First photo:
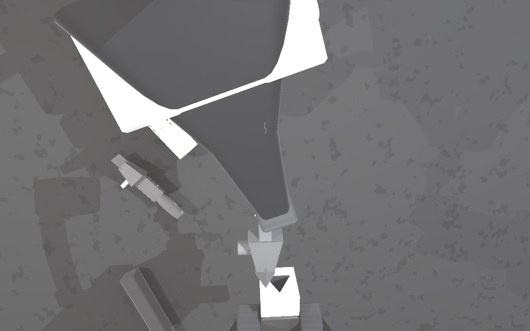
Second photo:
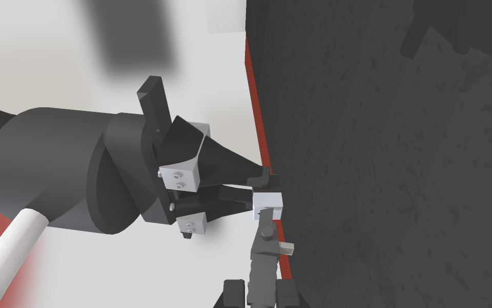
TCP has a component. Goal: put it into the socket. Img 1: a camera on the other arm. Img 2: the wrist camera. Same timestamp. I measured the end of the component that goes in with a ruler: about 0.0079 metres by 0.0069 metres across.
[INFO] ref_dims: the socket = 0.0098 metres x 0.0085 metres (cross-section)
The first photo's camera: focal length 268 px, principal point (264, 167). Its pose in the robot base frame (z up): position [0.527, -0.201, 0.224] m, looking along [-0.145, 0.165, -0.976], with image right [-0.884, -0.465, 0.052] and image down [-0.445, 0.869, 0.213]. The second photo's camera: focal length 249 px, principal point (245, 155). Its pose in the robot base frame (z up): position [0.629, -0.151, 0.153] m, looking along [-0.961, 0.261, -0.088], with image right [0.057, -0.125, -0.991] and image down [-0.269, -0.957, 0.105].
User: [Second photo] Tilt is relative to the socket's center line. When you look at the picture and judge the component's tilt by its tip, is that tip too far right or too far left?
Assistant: The tip is too far right.
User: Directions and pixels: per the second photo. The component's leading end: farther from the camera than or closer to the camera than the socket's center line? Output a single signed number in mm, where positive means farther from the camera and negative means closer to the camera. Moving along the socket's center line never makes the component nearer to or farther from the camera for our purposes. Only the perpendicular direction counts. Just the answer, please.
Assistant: -5
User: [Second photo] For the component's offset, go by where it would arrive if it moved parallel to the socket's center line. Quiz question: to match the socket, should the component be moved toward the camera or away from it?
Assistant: Away from it
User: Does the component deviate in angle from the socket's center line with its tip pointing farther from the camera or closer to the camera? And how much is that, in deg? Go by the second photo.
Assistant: farther, 1°
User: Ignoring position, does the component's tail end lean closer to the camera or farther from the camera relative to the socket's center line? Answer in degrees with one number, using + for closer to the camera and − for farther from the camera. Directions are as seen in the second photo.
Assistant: 1
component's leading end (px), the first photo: (265, 278)
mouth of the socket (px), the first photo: (278, 281)
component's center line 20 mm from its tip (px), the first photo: (265, 239)
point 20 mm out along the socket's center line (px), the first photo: (278, 237)
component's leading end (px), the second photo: (268, 210)
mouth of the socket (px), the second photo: (267, 213)
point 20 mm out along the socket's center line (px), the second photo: (270, 248)
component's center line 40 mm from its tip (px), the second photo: (261, 290)
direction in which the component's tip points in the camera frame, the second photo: [0.14, -0.71, 0.69]
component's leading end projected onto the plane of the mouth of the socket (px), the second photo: (268, 208)
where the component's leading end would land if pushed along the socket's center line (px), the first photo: (265, 281)
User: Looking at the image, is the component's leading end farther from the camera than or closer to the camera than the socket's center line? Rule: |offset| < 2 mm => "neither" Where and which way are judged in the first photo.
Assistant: neither
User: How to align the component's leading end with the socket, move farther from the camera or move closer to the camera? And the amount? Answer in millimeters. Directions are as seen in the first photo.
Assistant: 0 mm
